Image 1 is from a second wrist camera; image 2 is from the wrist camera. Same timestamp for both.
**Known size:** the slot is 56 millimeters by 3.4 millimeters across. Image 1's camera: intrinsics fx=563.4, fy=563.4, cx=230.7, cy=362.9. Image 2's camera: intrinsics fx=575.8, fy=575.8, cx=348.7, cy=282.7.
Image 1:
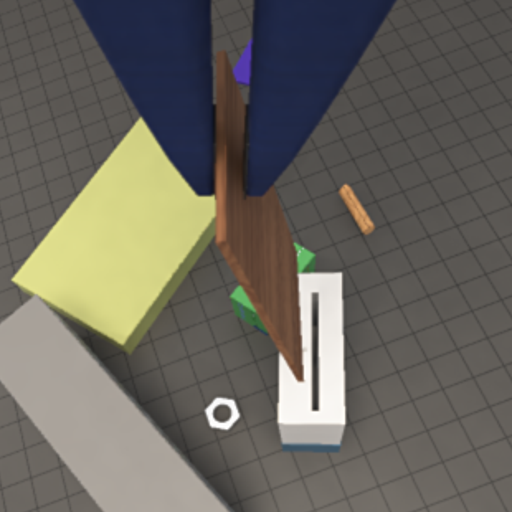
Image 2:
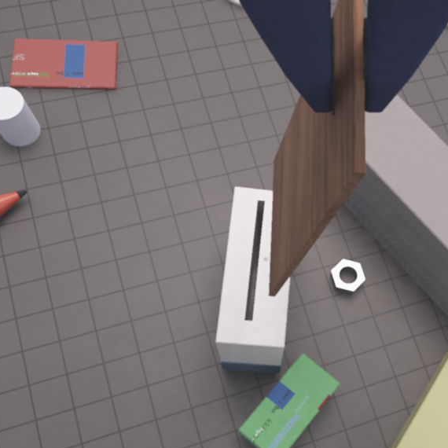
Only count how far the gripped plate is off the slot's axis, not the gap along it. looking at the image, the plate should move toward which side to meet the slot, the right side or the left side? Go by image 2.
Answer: the left side
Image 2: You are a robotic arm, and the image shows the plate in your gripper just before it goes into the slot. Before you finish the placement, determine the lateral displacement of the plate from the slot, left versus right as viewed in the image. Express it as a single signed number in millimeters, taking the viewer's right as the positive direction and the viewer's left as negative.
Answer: +7.1 mm
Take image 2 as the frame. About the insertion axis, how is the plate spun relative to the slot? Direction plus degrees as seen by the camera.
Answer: CCW 3°
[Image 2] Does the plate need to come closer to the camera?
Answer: No.
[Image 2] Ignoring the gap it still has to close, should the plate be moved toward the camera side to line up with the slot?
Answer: No
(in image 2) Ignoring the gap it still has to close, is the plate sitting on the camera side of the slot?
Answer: Yes
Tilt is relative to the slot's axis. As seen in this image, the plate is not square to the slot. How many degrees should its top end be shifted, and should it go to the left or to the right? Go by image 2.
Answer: 10 degrees, to the left
